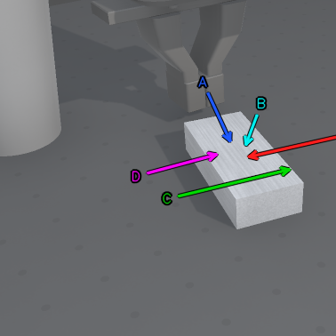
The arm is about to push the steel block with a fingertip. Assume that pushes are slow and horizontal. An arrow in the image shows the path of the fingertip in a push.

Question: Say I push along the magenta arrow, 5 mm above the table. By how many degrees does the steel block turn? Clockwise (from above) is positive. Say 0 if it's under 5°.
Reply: 30
